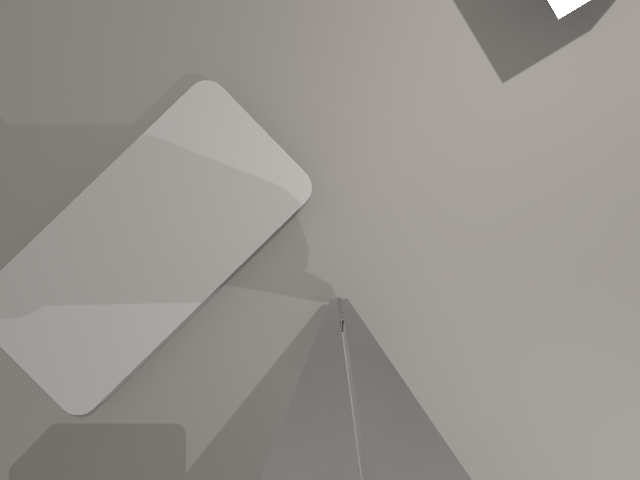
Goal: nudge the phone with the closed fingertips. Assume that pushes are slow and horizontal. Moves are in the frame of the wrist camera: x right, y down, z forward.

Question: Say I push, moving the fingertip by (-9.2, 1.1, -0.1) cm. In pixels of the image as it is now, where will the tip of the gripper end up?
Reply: (139, 327)

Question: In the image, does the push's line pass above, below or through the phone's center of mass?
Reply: Below it

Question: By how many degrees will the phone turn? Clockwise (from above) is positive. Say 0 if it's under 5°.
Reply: 12
